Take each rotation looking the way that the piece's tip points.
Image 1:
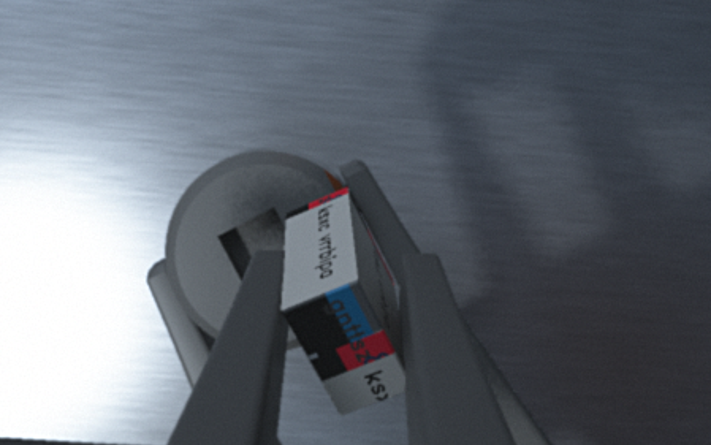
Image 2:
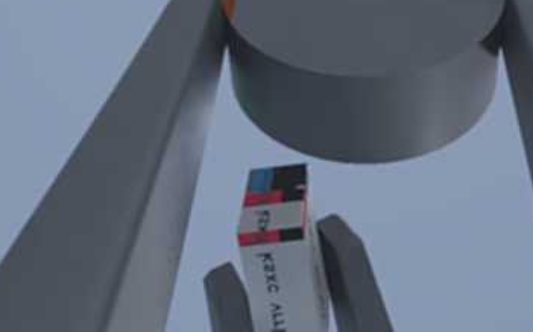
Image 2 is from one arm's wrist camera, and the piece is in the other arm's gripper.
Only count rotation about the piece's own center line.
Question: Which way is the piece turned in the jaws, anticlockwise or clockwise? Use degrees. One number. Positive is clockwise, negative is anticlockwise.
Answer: -25
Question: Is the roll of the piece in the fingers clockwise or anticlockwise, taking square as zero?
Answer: anticlockwise
